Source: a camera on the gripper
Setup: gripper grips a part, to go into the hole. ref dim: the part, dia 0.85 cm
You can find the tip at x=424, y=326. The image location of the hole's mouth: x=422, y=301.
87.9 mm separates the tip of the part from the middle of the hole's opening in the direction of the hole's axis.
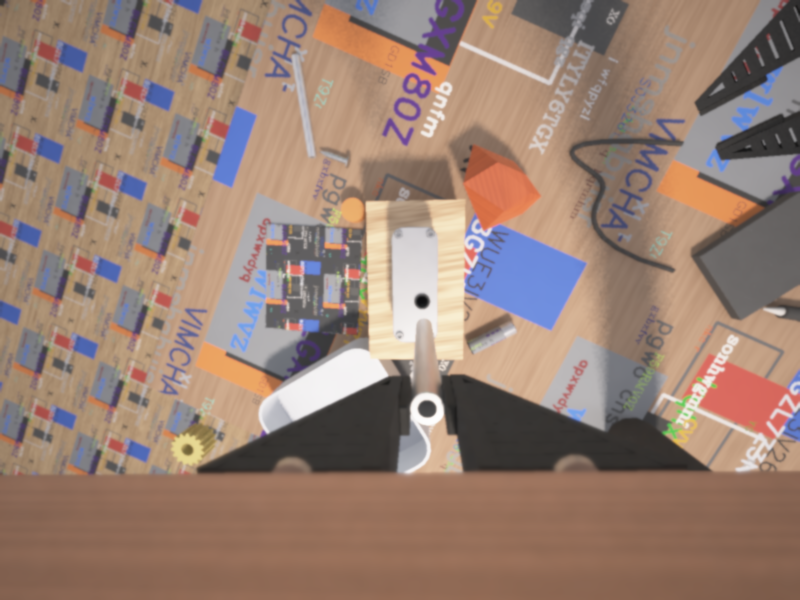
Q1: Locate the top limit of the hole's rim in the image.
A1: x=422, y=295
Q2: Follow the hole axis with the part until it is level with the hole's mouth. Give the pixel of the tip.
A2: x=423, y=301
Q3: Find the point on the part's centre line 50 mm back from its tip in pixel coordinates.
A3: x=425, y=355
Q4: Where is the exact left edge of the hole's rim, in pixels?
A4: x=415, y=301
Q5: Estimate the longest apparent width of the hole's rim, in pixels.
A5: 13 px
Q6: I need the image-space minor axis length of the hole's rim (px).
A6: 12 px
